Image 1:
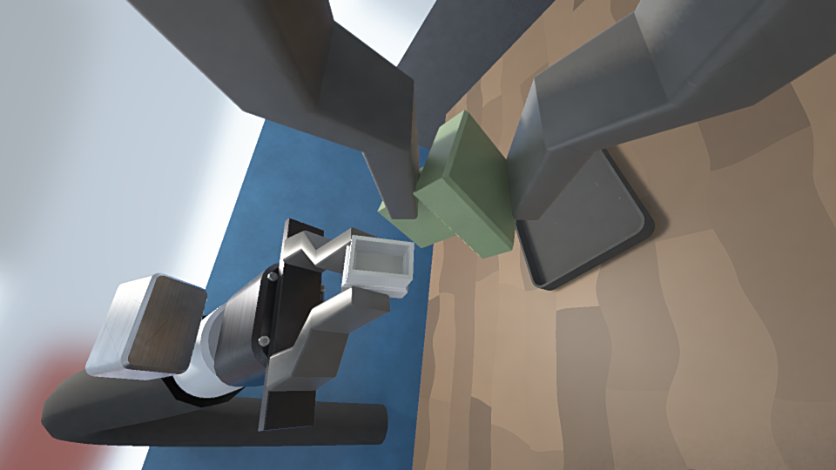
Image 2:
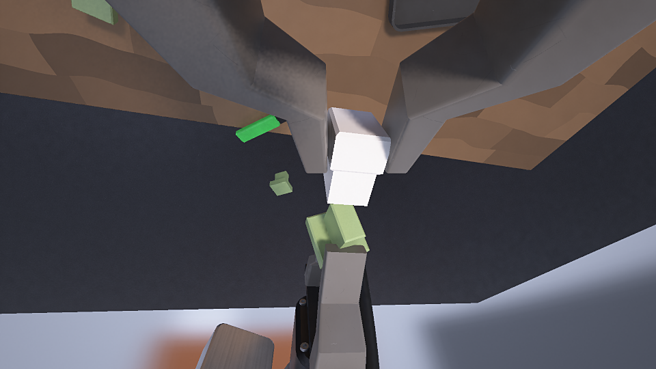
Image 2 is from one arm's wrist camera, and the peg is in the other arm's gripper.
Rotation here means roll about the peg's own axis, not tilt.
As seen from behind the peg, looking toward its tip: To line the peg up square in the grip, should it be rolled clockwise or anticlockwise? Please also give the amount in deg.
anticlockwise, 19°
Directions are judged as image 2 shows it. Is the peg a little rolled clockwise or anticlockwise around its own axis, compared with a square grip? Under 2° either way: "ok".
anticlockwise
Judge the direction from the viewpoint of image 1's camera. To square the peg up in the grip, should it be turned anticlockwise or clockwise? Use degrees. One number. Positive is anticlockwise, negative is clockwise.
19
